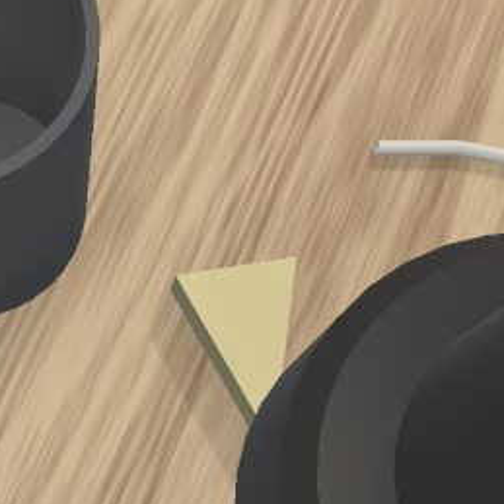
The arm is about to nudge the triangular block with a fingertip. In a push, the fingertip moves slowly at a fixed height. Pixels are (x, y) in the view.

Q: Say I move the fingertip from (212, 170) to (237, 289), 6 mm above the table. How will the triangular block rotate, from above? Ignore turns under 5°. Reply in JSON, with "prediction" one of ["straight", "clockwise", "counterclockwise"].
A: {"prediction": "straight"}
